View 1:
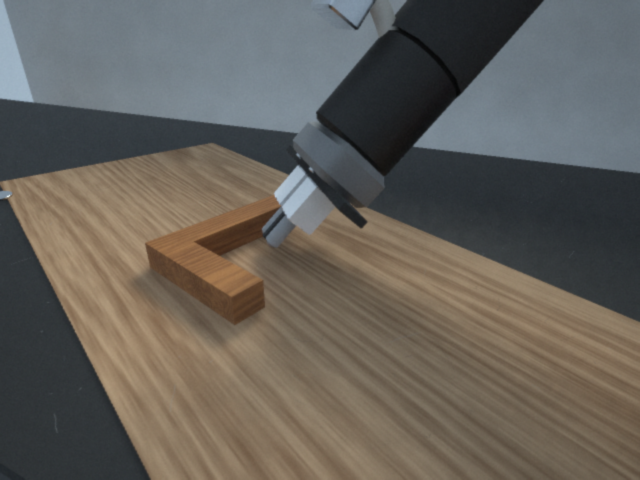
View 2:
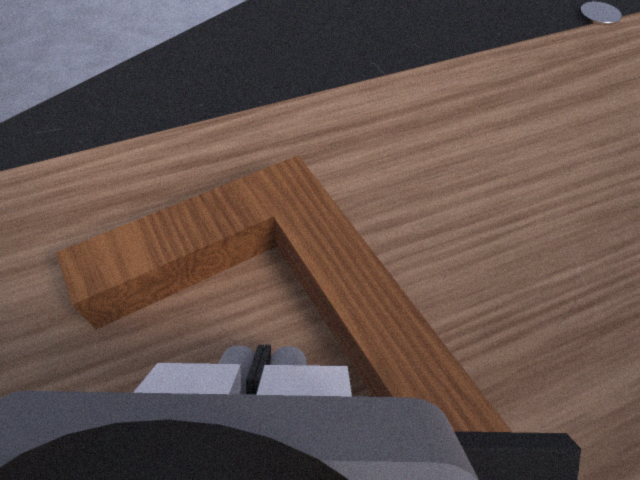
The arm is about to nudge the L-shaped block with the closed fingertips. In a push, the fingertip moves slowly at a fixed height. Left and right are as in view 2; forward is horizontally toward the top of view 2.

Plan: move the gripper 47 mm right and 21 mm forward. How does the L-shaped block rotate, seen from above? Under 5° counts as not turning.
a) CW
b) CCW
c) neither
b

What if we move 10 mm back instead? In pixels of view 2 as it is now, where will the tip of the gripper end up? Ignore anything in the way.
(262, 391)
